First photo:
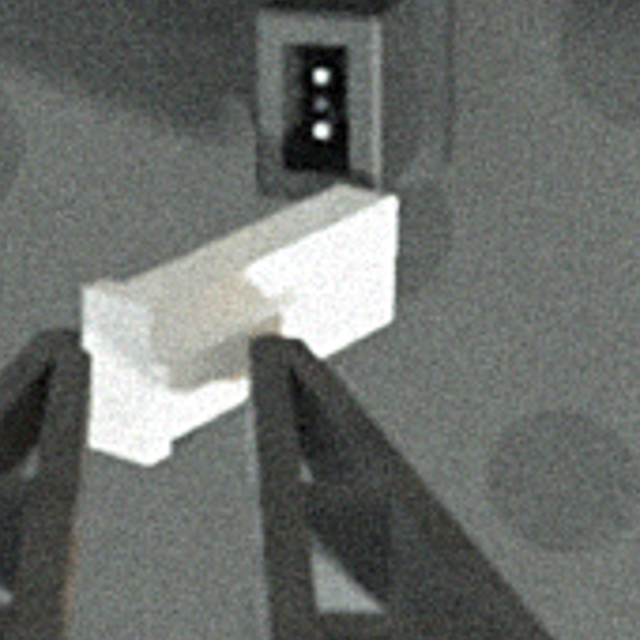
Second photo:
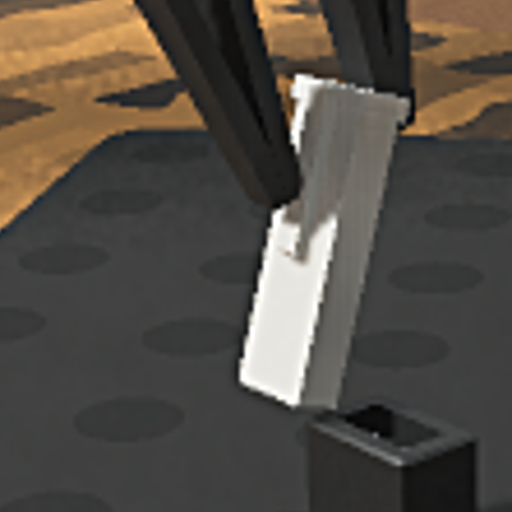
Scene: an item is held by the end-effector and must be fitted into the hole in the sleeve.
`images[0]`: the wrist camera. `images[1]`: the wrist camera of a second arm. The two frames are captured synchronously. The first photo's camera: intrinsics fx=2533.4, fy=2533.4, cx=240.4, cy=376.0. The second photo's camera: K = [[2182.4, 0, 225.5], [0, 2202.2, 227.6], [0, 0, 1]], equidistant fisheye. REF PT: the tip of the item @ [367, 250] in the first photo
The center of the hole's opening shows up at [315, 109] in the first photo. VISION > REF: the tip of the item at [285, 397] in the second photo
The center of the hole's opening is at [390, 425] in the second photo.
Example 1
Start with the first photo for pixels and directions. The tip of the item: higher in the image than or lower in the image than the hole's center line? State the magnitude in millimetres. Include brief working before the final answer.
Tip at [367, 250], hole at [315, 109]
Gap along the axis ≈ 0.9 mm
Pushed straight in, it lands at [370, 246]
Its miss has a component of 132.7 px toward the bottom of the picture
Scale that way ≈ 13.64 px/mm
Offset = 132.7 / 13.64 = 9.7 mm
=> Lower, 9.7 mm
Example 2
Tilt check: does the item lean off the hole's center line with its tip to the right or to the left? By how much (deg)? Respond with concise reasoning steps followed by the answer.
Tip at [367, 250]
20 mm back along its center line: [198, 335]
If it were straight, that would be at [290, 344]
The difference has a component of 96.9 px to the left
At about 15.0 px/mm, that's 96.9 / 15.0 = 6.5 mm
Its rear end leans asin(6.5 / 20) = 19° that way, so its tip points to the right
=> Right, 19 deg
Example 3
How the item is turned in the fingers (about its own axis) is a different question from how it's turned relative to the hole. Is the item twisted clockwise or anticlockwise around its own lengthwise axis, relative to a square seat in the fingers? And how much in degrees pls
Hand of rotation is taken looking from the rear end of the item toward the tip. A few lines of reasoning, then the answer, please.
Across its tip, its midline runs from [365, 310] to [370, 190]
Square in the fingers, that would run from [364, 309] to [371, 190]
So it's rolled about 1° anticlockwise
=> Anticlockwise, 1 deg
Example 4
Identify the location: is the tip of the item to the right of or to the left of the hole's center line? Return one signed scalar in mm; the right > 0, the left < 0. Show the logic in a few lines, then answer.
Tip at [367, 250], hole at [315, 109]
Gap along the axis ≈ 0.9 mm
Pushed straight in, it lands at [370, 246]
Its miss has a component of 57.6 px to the right
Scale that way ≈ 13.77 px/mm
Offset = 57.6 / 13.77 = 4.2 mm
=> 4.2
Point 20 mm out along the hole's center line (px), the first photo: [231, 187]
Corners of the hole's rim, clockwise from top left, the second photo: [335, 418], [376, 403], [446, 433], [405, 449]
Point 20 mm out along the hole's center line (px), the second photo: [386, 209]
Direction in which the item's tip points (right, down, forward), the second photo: [-0.21, 0.97, 0.10]
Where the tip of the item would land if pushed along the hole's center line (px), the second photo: [286, 406]
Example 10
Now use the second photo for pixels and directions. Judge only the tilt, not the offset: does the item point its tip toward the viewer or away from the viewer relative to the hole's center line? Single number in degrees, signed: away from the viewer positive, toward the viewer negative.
-13
